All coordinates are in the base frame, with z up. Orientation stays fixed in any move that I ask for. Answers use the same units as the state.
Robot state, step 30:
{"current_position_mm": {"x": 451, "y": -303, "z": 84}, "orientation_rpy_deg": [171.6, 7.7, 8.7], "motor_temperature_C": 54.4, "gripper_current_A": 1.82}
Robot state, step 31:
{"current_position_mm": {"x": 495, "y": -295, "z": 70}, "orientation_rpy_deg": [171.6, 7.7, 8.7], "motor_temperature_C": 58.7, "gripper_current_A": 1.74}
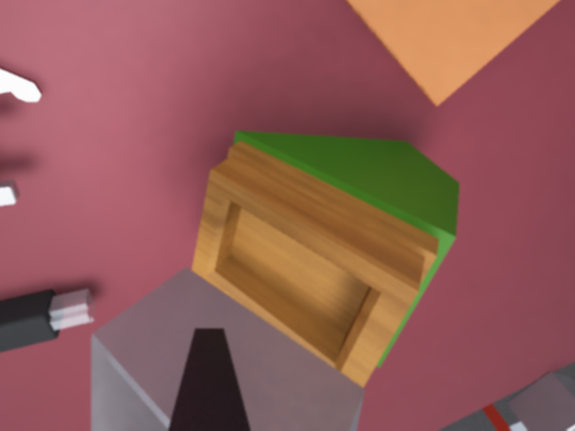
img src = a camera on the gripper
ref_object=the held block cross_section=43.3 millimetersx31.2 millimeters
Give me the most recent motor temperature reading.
58.7 C
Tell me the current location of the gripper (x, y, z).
{"x": 495, "y": -295, "z": 70}
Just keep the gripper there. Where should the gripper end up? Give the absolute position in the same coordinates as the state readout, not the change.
{"x": 495, "y": -295, "z": 70}
